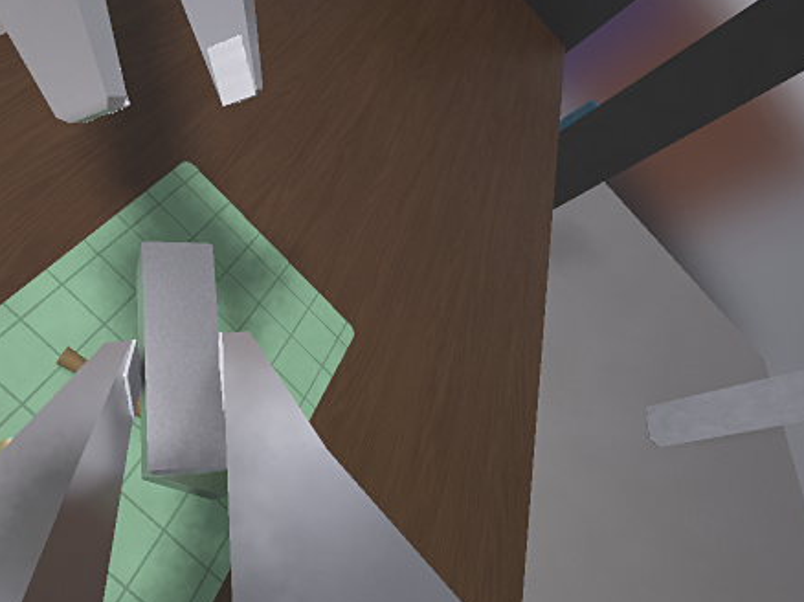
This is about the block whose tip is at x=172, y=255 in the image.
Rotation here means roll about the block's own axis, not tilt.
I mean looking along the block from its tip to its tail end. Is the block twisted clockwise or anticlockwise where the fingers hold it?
Anticlockwise
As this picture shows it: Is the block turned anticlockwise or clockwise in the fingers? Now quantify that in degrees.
Clockwise, 15 degrees
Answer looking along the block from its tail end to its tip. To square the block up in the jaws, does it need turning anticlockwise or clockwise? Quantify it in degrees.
Anticlockwise, 15 degrees
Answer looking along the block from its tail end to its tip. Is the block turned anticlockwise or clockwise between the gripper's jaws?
Clockwise
